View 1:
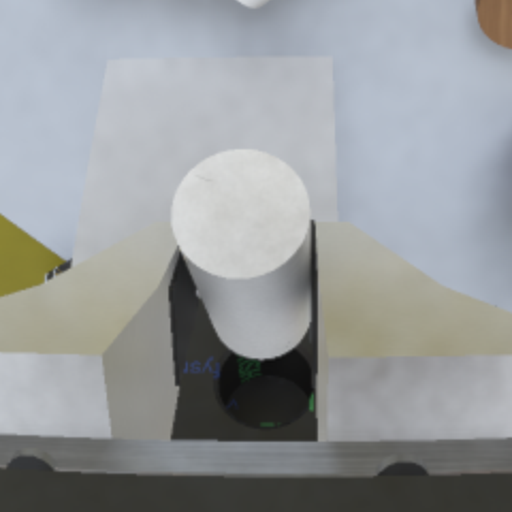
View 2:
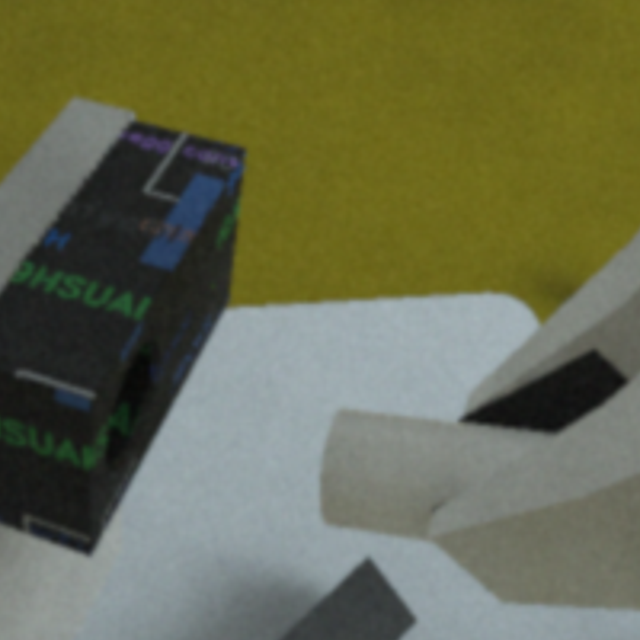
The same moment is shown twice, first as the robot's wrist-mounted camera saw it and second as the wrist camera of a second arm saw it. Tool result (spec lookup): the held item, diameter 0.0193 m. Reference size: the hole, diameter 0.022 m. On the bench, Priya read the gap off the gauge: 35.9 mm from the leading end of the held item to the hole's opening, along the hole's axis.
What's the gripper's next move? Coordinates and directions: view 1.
Tilt the held item's rear end 2.2° right and 13.1° away from the camera, pivoting on its tip. Shift the held item 1.3 mm away from the camera. Then slide it straight in.
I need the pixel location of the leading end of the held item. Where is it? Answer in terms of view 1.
[261, 310]
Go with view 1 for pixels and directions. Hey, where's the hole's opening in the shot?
[265, 380]
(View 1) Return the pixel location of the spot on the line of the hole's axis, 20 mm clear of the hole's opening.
[262, 341]
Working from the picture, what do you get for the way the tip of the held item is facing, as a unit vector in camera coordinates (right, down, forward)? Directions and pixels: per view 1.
[0.02, 0.35, 0.94]
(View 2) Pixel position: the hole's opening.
[133, 405]
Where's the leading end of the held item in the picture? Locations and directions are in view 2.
[335, 466]
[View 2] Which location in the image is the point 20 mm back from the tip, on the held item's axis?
[461, 484]
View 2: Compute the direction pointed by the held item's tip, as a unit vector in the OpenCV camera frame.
[-0.91, -0.10, 0.41]
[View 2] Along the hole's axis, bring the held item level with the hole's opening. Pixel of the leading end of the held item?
[132, 401]
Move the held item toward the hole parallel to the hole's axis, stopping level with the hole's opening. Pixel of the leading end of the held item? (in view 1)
[267, 385]
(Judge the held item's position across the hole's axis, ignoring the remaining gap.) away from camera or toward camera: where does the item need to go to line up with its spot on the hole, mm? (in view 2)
away from camera, 1.2 mm
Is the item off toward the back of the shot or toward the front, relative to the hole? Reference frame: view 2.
Toward the front
